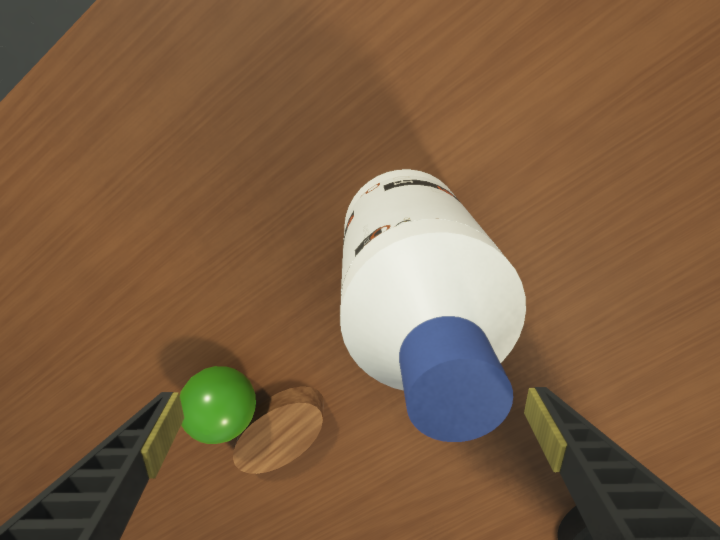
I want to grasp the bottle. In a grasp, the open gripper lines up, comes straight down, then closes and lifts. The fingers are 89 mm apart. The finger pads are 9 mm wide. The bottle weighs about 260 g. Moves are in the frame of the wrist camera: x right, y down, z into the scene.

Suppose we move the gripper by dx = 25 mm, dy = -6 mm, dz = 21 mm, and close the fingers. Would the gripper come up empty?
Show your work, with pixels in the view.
Open fingertips: (292, 362) and (580, 359)
Their height above the table: 119 mm
Way in: clear.
The fingers overlap it by 21 mm from their tips.
Width at the pads: 27 mm
Once gripped, the pads press on it head-on.
Weight: about 260 g
Center of mass: (417, 271), 2 mm horizontally from the middle of where it's gripped
The pads can hold that.
Answer: No.
